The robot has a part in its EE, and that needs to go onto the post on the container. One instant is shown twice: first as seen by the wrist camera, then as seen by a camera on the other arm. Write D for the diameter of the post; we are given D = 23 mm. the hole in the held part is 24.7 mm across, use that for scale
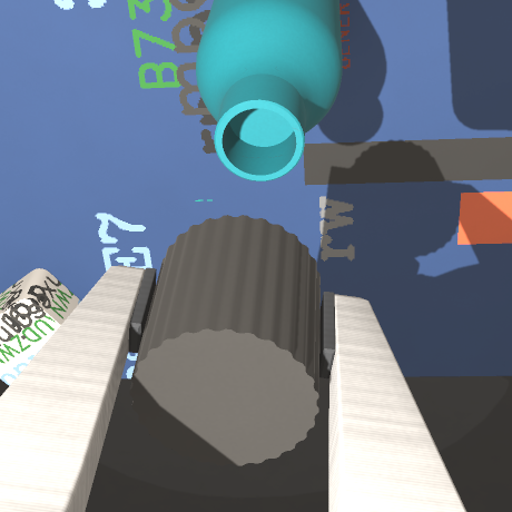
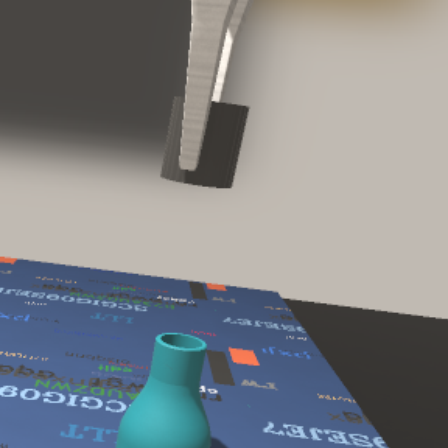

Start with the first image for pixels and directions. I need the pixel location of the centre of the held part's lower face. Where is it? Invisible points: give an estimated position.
[240, 282]
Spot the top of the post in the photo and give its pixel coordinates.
[259, 142]
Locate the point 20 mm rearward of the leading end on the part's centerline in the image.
[230, 355]
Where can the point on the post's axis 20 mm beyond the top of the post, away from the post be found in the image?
[253, 181]
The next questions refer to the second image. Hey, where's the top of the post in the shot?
[181, 341]
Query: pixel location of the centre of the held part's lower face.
[195, 181]
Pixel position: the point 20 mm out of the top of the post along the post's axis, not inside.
[189, 297]
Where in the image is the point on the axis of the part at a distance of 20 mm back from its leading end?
[206, 130]
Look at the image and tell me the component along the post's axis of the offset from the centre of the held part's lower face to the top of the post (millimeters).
68.3
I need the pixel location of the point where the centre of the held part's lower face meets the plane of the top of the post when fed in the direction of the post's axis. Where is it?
[168, 338]
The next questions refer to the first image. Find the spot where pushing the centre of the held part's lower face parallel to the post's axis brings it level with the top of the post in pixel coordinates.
[261, 122]
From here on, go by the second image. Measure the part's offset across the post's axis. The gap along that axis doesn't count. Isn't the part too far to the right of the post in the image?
No
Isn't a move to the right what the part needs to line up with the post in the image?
Yes
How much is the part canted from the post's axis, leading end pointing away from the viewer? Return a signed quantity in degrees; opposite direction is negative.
0
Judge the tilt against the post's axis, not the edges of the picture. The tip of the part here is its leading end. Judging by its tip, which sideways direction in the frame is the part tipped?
Left
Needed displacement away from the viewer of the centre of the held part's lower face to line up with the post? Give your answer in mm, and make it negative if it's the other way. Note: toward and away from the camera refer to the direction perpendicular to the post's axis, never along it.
-0.5
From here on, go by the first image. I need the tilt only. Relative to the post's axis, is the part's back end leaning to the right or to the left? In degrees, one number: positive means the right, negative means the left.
0
